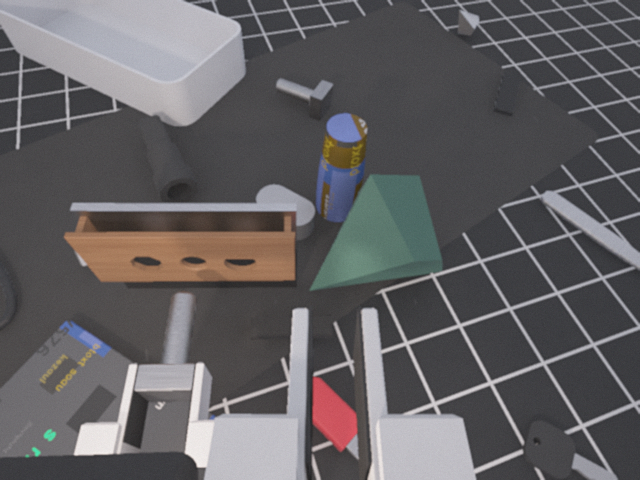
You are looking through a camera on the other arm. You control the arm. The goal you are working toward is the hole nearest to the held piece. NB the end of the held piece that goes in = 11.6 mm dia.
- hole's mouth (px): [193, 263]
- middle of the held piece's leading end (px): [185, 294]
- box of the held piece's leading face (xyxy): [176, 291, 193, 298]
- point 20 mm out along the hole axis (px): [188, 300]
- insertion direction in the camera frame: [-0.03, -0.84, 0.54]
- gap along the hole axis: 17.9 mm
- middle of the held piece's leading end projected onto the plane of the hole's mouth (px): [190, 261]
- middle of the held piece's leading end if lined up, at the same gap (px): [189, 296]
